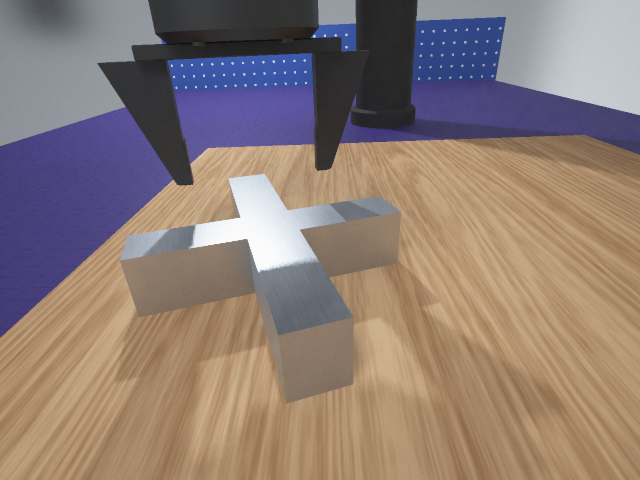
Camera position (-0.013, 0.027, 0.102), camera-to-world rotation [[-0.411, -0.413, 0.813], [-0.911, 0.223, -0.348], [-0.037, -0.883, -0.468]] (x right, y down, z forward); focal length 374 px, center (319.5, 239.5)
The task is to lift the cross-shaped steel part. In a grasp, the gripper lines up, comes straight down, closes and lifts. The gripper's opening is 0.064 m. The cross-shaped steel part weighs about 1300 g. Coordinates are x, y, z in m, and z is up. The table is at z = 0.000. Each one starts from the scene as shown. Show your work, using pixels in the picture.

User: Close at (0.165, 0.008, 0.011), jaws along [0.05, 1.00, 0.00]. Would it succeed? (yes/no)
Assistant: Open fingertips: (152, 258) and (278, 233)
Their height above the table: 0.011 m
Way in: a finger hits the cross-shaped steel part at (274, 202).
Answer: no

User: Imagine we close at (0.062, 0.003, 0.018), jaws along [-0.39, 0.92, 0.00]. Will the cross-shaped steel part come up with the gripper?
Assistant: Open fingertips: (204, 453) and (366, 317)
Their height above the table: 0.018 m
Way in: clear.
The fingers overlap it by 0.011 m from their tips.
They meet a corner or a slope.
That's too steep for friction to hold.
Answer: No
